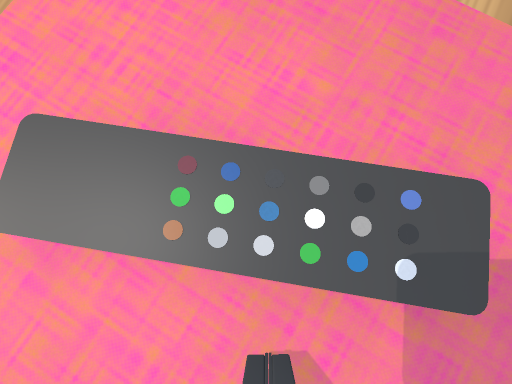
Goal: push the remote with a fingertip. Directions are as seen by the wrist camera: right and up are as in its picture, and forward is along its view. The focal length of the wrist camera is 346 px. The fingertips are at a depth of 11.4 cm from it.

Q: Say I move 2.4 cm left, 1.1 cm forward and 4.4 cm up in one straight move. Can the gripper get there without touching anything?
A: No
